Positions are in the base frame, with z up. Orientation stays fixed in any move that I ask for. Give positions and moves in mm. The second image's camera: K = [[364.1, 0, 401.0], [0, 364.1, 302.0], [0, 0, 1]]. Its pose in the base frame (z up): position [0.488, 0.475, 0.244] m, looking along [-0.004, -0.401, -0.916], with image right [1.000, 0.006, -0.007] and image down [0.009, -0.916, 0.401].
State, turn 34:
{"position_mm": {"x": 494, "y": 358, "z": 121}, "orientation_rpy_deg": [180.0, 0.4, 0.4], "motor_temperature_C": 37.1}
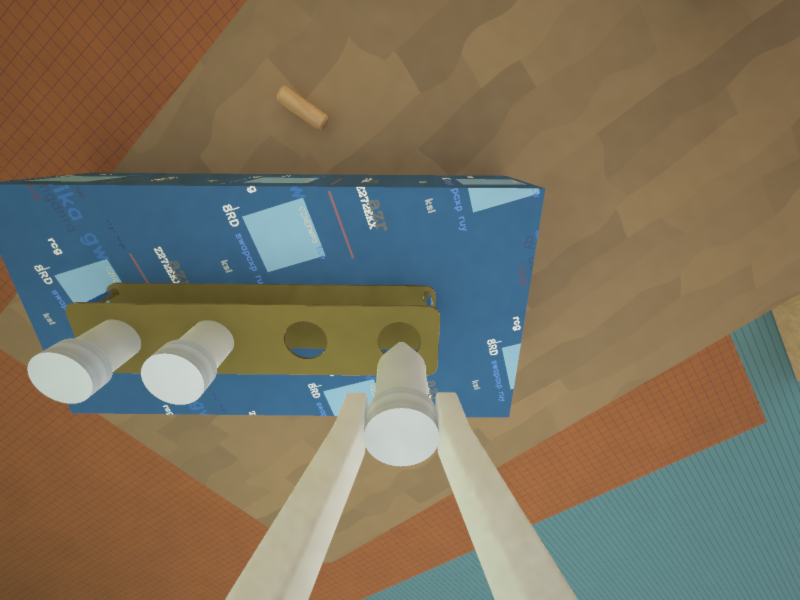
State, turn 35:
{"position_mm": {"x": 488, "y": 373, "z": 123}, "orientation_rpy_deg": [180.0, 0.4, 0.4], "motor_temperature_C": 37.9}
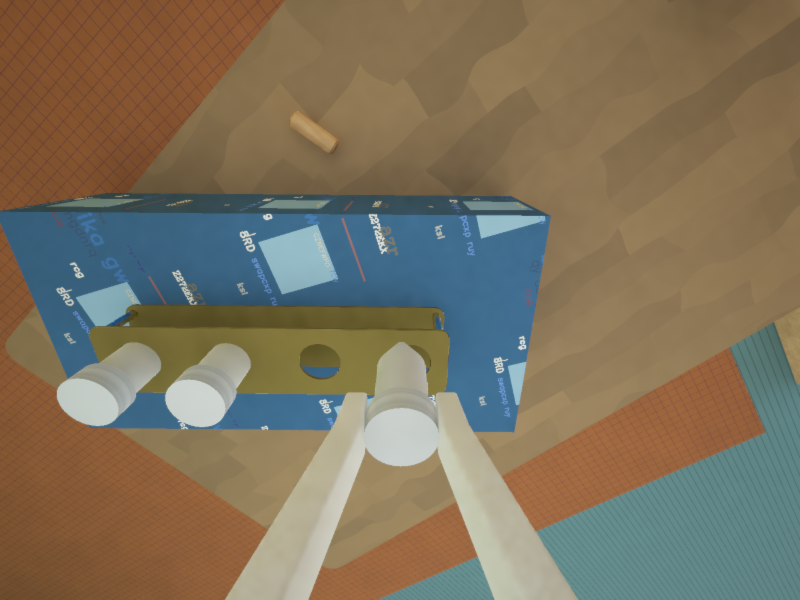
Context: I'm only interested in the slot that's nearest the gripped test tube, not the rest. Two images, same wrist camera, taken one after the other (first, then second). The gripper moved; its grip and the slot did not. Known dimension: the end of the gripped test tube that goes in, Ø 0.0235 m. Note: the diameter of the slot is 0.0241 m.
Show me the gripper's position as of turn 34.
{"x": 494, "y": 358, "z": 121}
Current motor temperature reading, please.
37.9 C
